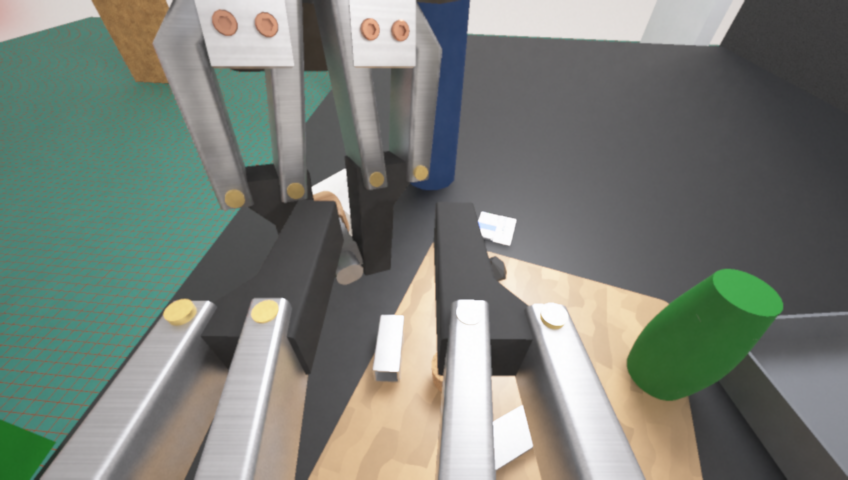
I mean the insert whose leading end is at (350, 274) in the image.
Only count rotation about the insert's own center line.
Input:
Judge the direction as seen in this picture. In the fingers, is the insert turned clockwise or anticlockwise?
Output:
Anticlockwise
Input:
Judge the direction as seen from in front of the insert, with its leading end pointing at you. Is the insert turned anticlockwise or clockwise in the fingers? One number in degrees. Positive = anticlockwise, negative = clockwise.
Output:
13.1
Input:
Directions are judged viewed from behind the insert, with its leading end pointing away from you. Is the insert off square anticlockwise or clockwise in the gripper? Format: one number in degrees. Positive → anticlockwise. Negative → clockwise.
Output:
-13.1
